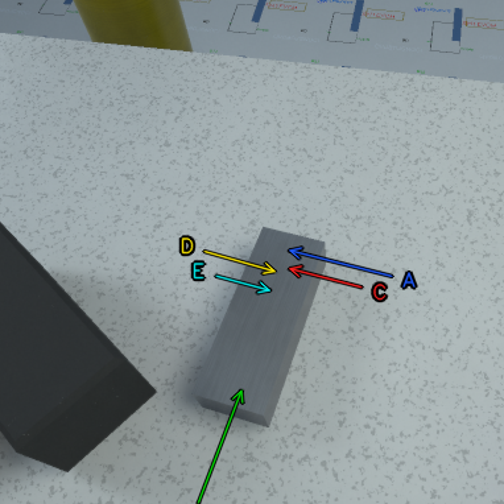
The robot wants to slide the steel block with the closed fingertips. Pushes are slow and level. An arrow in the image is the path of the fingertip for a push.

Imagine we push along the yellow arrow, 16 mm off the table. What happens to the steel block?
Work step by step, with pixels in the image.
The push goes from (204, 251) to (274, 271).
In the image, it goes mostly right.
The center of mass is at (265, 322).
The push's line passes above the center of mass.
Pushing right, above the center of mass, turns it clockwise.
Answer: It slides, and turns clockwise by about 20° (seen from above).
